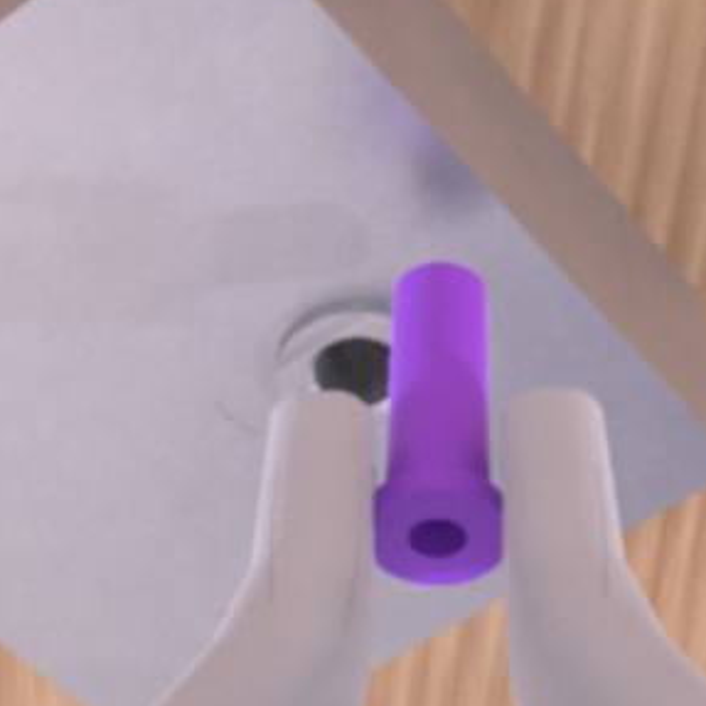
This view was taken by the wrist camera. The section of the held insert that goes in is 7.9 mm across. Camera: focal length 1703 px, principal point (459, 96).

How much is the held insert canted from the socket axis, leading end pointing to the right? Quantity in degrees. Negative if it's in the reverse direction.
1
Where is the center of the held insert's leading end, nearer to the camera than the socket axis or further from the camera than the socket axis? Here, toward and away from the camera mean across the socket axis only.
nearer
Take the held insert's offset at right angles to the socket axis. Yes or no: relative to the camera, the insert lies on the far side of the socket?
No
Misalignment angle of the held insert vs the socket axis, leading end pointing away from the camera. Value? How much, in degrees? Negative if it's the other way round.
-5
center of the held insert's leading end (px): (440, 297)
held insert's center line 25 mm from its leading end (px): (437, 533)
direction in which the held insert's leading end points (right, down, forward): [0.00, -0.59, 0.81]
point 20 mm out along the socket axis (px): (351, 537)
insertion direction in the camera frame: [-0.03, -0.52, 0.86]
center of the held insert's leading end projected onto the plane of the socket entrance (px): (439, 246)
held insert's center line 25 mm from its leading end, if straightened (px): (445, 512)
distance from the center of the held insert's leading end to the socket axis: 17 mm
